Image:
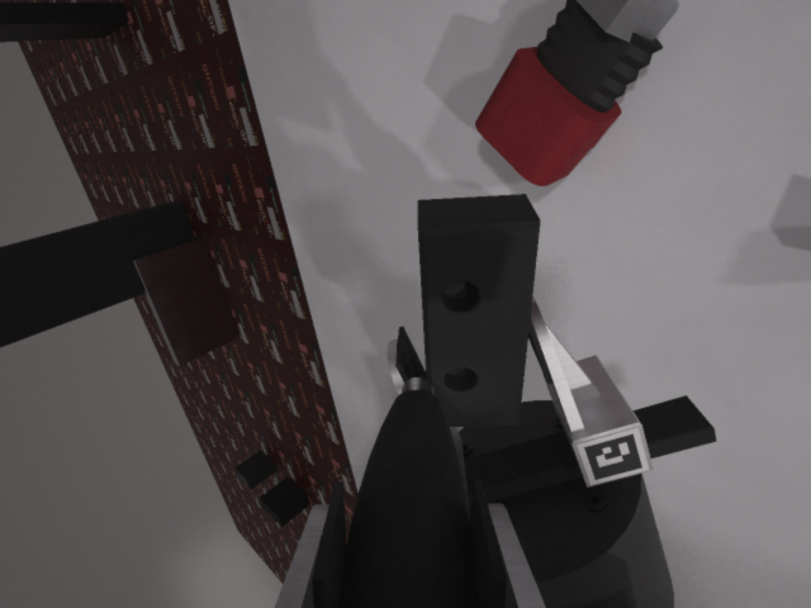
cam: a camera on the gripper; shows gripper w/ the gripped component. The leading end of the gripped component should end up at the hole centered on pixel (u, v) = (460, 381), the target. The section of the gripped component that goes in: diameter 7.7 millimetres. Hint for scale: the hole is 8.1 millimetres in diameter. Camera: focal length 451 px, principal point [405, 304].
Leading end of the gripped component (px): [417, 386]
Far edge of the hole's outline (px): [460, 393]
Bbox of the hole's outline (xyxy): [444, 368, 477, 393]
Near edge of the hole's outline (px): [460, 368]
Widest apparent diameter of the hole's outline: 33 px
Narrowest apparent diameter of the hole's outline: 24 px
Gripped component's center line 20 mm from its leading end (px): [414, 459]
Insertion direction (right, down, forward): [0.02, -0.55, 0.83]
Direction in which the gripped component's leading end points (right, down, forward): [0.06, -0.60, 0.80]
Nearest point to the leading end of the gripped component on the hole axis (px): [461, 388]
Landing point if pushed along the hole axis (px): [417, 379]
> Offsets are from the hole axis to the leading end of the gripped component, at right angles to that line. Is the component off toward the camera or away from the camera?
toward the camera
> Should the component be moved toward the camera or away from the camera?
away from the camera
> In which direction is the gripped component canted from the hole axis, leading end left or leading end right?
Right
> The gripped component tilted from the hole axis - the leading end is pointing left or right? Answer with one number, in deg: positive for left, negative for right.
-2.1
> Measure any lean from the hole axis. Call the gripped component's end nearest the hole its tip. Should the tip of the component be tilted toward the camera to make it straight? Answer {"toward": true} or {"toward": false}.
{"toward": false}
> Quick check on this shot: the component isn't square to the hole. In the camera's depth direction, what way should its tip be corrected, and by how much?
Away from the camera, 3.0°
